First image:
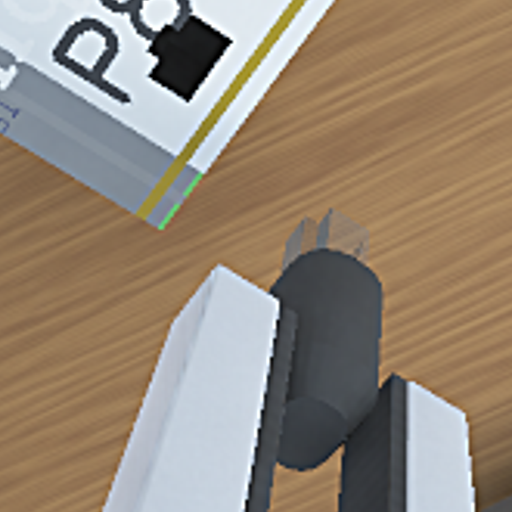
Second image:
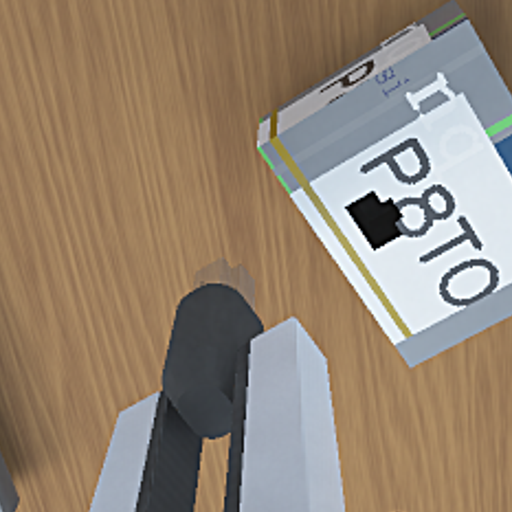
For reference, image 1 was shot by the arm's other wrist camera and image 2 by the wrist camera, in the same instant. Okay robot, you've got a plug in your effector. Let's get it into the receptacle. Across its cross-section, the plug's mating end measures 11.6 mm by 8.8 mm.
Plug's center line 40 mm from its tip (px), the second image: (210, 399)
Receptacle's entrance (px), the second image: (373, 221)
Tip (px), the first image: (328, 246)
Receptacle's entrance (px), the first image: (189, 58)
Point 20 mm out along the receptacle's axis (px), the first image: (166, 117)

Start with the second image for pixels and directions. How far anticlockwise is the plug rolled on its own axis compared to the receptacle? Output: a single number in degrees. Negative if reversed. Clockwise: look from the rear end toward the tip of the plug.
0
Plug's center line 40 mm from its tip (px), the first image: (306, 416)
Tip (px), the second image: (225, 285)
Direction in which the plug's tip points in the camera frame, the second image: [0.01, -0.43, 0.90]
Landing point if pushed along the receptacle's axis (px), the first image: (332, 212)
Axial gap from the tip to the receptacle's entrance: 1.0 cm
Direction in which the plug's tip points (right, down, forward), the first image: [0.01, -0.44, 0.90]
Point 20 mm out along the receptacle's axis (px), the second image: (381, 264)

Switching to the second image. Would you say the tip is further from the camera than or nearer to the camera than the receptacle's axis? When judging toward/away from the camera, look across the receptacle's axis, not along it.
Further

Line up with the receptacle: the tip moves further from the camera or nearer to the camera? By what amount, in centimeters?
Nearer, 0.9 cm
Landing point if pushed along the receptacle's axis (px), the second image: (229, 261)
